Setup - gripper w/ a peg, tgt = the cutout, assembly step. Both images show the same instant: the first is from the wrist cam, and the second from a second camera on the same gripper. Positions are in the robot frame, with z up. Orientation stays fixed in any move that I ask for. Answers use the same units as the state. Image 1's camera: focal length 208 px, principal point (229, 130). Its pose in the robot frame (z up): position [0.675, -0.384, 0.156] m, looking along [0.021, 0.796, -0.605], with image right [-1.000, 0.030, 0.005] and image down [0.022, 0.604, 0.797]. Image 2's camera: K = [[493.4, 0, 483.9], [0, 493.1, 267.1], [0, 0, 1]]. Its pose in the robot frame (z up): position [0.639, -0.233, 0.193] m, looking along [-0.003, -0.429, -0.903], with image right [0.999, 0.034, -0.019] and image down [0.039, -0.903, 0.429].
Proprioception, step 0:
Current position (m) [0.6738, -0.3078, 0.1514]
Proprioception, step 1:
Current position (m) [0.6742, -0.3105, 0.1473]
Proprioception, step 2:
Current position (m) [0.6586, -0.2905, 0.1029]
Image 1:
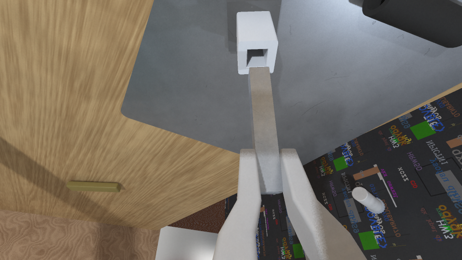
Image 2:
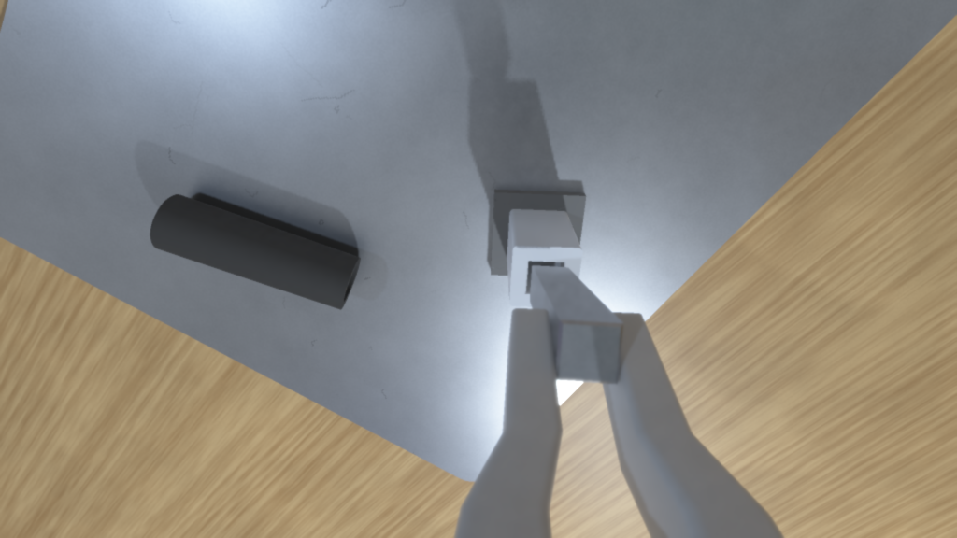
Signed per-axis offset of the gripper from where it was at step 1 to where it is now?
[-0.0156, 0.0200, -0.0444]
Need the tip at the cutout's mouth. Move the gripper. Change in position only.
[0.0000, -0.0029, -0.0099]
